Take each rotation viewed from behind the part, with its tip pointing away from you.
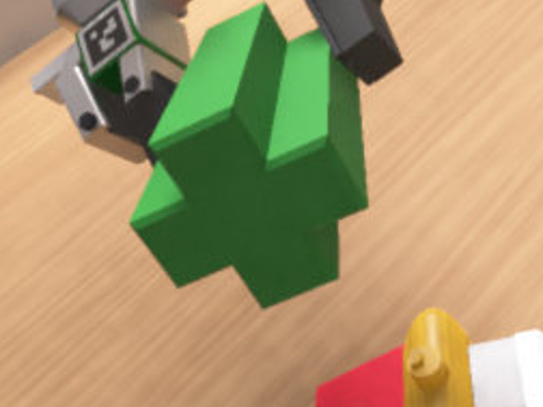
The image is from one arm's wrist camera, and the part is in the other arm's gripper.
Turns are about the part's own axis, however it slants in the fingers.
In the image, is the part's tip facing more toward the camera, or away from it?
toward
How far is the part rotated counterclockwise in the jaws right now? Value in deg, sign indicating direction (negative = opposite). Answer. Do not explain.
+11
